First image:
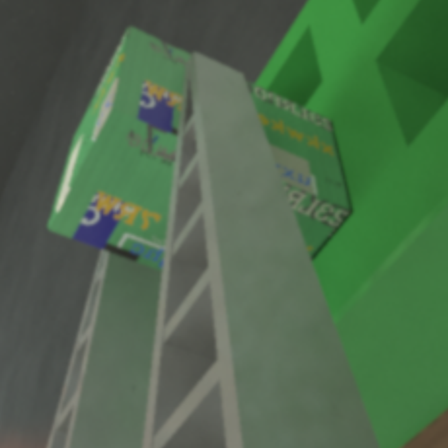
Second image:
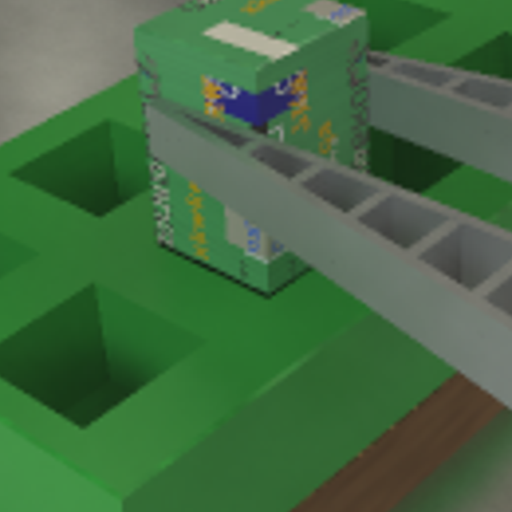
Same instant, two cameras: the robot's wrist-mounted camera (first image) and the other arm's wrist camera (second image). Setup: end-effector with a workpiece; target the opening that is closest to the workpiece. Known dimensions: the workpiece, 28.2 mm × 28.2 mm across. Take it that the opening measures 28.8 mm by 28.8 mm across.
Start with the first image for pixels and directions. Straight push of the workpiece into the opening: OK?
Yes. It's lined up and straight, so guide it straight in.
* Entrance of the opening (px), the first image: (301, 213)
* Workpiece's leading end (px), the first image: (300, 212)
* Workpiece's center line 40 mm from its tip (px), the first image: (112, 133)
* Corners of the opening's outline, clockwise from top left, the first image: (331, 118), (353, 212), (268, 313), (261, 214)
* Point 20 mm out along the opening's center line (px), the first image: (210, 176)
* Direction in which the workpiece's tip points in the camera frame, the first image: [0.88, 0.38, 0.28]
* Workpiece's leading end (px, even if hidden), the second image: (263, 234)
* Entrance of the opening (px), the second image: (262, 235)
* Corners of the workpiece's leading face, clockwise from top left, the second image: (160, 241), (258, 181), (366, 227), (269, 294)
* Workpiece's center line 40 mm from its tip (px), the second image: (251, 41)
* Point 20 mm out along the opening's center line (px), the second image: (256, 143)
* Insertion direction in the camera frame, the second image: [0.06, 0.74, 0.67]
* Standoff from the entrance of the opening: 0 mm
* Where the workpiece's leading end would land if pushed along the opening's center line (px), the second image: (263, 235)
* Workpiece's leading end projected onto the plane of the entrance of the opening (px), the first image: (301, 212)
